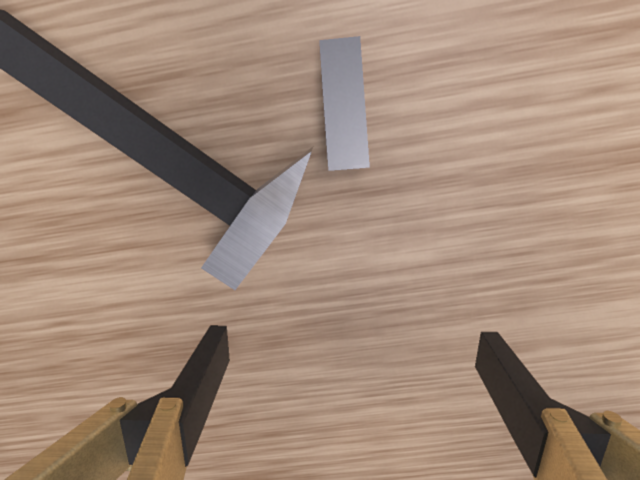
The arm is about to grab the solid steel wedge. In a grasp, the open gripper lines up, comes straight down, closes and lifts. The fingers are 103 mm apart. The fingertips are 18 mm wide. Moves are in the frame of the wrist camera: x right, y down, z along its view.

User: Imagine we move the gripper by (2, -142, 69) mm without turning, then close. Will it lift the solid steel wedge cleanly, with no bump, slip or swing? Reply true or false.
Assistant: true

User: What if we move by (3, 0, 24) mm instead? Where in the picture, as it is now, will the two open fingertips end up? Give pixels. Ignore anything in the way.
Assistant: (245, 330) and (463, 335)

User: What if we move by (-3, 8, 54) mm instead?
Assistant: (245, 332) and (432, 337)

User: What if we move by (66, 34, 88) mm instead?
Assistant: (364, 360) and (526, 364)

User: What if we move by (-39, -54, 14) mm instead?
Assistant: (149, 215) and (377, 219)

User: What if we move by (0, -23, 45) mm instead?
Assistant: (248, 278) and (443, 282)

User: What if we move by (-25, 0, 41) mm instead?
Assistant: (199, 322) and (397, 327)

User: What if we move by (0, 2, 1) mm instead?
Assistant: (229, 347) and (476, 353)

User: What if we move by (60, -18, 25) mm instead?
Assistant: (364, 292) and (582, 296)
